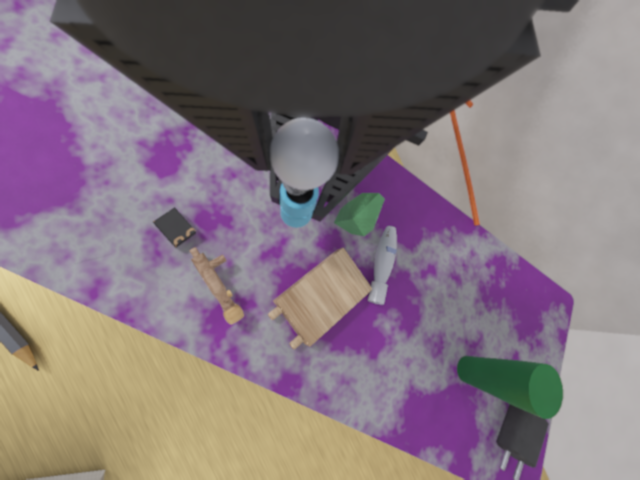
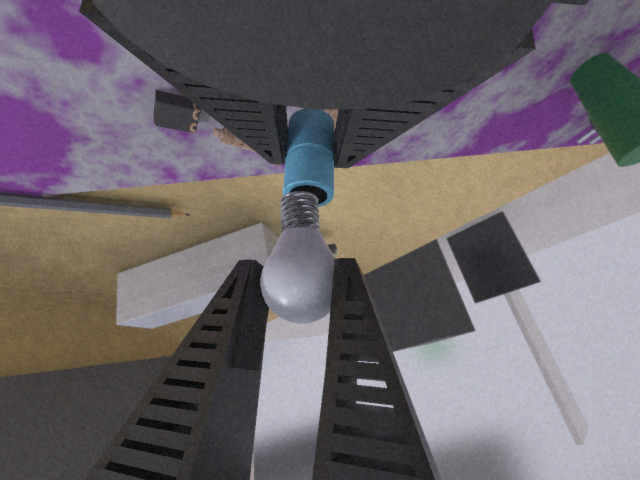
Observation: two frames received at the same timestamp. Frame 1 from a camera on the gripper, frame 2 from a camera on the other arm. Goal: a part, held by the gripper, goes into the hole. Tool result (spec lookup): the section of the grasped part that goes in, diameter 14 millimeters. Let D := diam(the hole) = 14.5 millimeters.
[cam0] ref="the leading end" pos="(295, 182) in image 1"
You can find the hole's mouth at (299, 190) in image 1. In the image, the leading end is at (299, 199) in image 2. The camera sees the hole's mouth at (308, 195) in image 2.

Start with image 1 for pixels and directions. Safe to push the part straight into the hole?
Not yet. Swing the part's rear end 4° left and 3° to the far side, pivoting on its leading end. Move the part 2.5 mm right and 2.9 mm to the near side. Then guide it straight in.
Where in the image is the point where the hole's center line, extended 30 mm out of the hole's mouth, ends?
(304, 161)
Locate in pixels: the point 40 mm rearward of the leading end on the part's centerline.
(308, 143)
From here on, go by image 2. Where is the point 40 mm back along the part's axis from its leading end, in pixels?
(303, 310)
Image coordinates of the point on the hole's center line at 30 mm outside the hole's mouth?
(304, 272)
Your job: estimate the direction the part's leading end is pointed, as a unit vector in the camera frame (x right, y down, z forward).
[-0.06, -0.94, 0.34]
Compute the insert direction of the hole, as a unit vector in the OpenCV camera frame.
[0.02, -0.92, 0.38]
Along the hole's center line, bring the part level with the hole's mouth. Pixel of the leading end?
(299, 192)
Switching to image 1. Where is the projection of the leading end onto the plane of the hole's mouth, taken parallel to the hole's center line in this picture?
(295, 184)
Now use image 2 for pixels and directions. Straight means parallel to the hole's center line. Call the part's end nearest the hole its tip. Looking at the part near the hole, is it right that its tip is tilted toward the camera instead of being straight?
Yes
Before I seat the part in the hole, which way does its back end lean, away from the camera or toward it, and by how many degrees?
Away from the camera, by 2 degrees.
